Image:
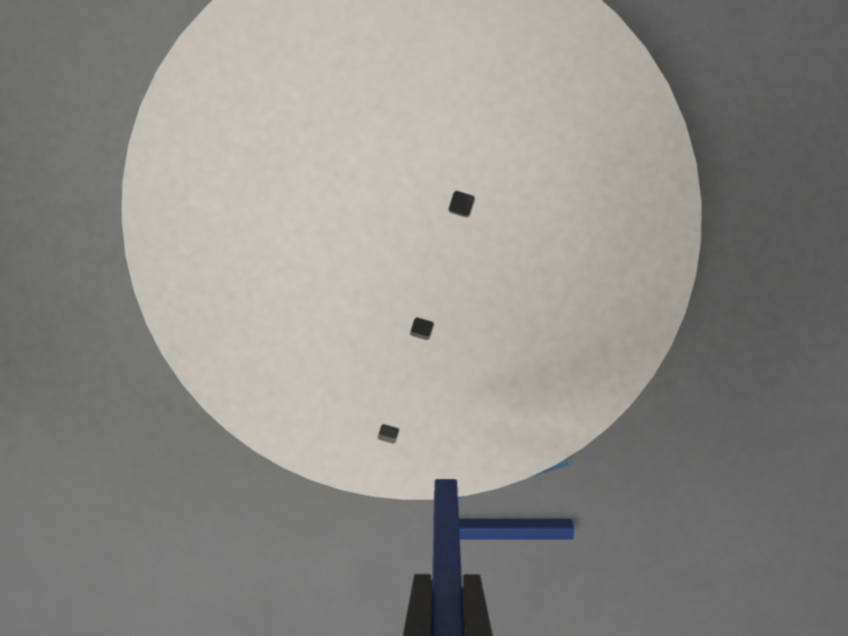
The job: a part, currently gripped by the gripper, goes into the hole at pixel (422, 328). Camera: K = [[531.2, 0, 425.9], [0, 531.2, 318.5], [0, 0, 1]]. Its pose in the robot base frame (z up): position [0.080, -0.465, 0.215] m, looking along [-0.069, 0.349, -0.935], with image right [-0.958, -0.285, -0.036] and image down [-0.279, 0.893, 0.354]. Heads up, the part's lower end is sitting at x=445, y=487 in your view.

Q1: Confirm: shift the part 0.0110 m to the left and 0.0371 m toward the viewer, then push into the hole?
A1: No. Roll the part 18° clockwise, as seen from its tail end. Then make that move, and push it straight in.
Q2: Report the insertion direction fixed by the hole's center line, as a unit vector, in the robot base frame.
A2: [0.00, 0.00, -1.00]
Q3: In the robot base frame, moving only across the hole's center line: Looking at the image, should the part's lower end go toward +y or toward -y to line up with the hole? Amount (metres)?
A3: -y, 0.0332 m
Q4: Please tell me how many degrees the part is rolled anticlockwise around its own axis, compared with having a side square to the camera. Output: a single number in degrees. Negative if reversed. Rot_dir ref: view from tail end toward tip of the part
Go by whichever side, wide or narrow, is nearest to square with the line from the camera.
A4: 0
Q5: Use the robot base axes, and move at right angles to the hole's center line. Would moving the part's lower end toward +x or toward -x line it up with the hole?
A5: +x
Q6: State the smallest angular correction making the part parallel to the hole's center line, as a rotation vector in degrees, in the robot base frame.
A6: [0, 0, 0]
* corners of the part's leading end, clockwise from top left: x=434, y=478, x=457, y=478, x=457, y=497, x=434, y=497
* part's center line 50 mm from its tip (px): x=447, y=625
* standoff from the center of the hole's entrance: 0.0443 m
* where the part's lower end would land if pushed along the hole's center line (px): x=446, y=415
